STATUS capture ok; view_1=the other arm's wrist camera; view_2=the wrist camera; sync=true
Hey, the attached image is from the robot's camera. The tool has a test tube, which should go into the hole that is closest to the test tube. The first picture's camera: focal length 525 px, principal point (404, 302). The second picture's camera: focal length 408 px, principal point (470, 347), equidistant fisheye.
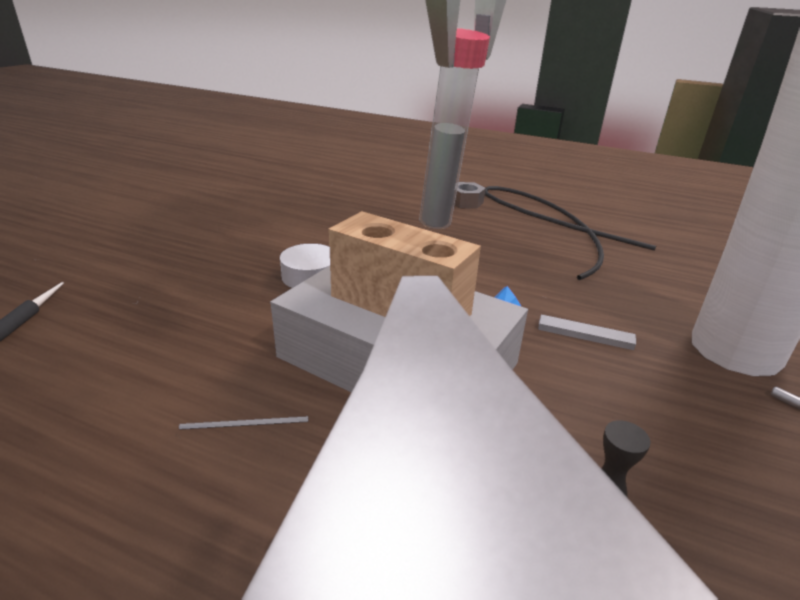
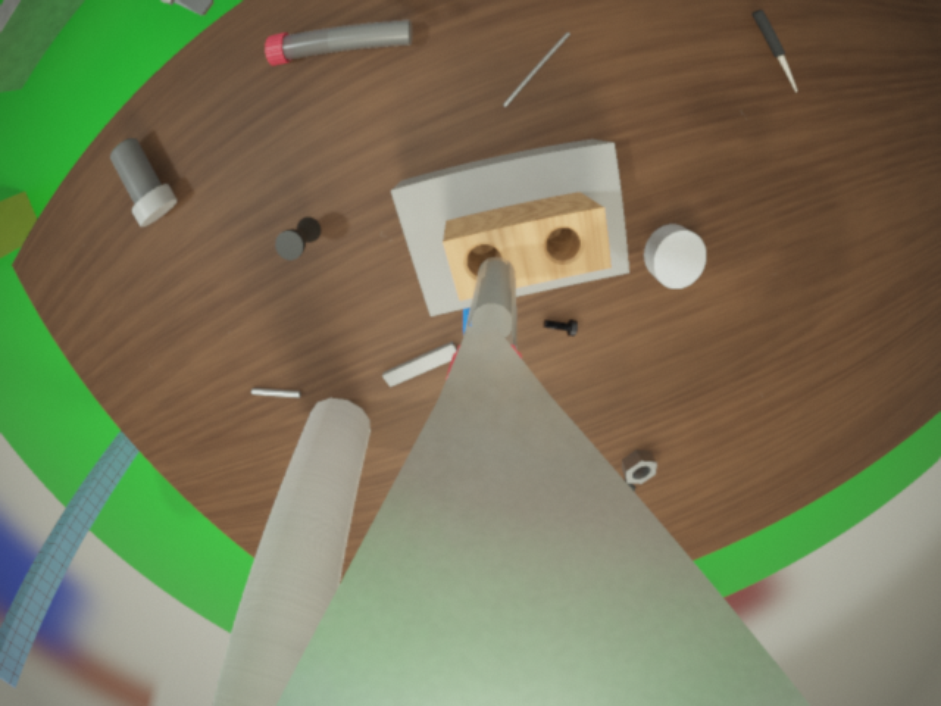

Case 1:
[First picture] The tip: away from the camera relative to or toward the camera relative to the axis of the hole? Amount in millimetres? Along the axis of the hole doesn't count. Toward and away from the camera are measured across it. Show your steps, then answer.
The first picture: tip at (434, 222), hole at (438, 248)
The second picture: tip at (496, 274), hole at (484, 262)
Let g be the gap along the axis, d the offset away from the first picture's camera, and s the offset to the right in the first picture
s ≈ -3.5 mm
In the first picture it looks 16.1 mm out along the axis: 0.9 g + 0.44 d = 16.1
In the second picture it looks 7.3 mm out along the axis: 0.33 g + 0.81 d + 0.48 s = 7.3
Solving: g = 15.6 mm, d = 4.7 mm
Final answer: away, 4.7 mm

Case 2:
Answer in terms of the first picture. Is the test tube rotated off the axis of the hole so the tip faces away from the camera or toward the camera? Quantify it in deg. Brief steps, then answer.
Tip at (434, 222)
50 mm back along its center line: (447, 143)
If it were straight, that would be at (441, 140)
The difference has a component of 2.2 px toward the camera
At about 0.48 px/mm, that's 2.2 / 0.48 = 4.6 mm
Its rear end leans asin(4.6 / 50) = 5° that way, so its tip points away from the camera
Final answer: away, 5°

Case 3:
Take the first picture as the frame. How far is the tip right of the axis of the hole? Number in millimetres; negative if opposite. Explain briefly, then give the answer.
Tip at (434, 222), hole at (438, 248)
Gap along the axis ≈ 15.7 mm
Pushed straight in, it lands at (433, 245)
Its miss has a component of 5.6 px left
Scale that way ≈ 1.59 px/mm
Offset = 5.6 / 1.59 = 3.5 mm
Final answer: -3.5

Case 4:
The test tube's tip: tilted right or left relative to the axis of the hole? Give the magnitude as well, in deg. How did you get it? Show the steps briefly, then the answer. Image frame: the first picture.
Tip at (434, 222)
50 mm back along its center line: (447, 143)
If it were straight, that would be at (441, 140)
The difference has a component of 6.5 px right
At about 1.78 px/mm, that's 6.5 / 1.78 = 3.7 mm
Its rear end leans asin(3.7 / 50) = 4° that way, so its tip points left
Final answer: left, 4°
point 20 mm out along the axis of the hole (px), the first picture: (440, 219)
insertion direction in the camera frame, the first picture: [-0.04, 0.85, 0.53]
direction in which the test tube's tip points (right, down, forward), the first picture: [-0.11, 0.79, 0.61]
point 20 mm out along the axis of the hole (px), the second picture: (486, 274)
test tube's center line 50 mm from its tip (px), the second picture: (493, 313)
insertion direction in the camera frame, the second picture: [-0.02, -0.52, 0.86]
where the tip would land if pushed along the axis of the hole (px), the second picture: (494, 264)

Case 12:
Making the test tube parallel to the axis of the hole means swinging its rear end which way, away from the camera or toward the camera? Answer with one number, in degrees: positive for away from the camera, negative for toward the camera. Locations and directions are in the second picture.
3
